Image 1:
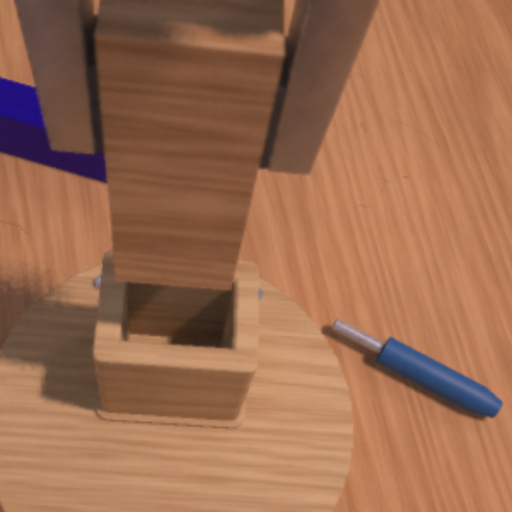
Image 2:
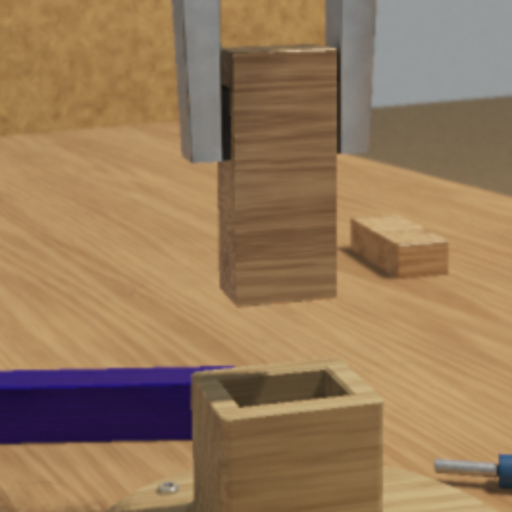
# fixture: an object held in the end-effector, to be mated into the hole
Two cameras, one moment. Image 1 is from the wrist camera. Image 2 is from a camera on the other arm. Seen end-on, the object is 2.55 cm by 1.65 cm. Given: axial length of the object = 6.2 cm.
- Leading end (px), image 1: (175, 254)
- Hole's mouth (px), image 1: (179, 308)
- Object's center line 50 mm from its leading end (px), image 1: (188, 69)
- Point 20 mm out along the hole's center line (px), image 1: (182, 266)
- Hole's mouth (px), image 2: (284, 385)
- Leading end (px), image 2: (276, 294)
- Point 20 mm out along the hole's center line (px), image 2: (284, 309)
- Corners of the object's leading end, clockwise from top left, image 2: (219, 289), (314, 281), (336, 298), (236, 308)
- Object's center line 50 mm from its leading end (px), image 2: (275, 95)
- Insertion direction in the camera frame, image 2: [0.02, 0.99, 0.16]
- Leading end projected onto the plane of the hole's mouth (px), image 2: (277, 386)
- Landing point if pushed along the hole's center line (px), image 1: (172, 308)
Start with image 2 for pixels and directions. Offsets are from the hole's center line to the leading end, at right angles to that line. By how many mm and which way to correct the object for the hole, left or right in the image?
1.8 mm right
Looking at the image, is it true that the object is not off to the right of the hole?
Yes
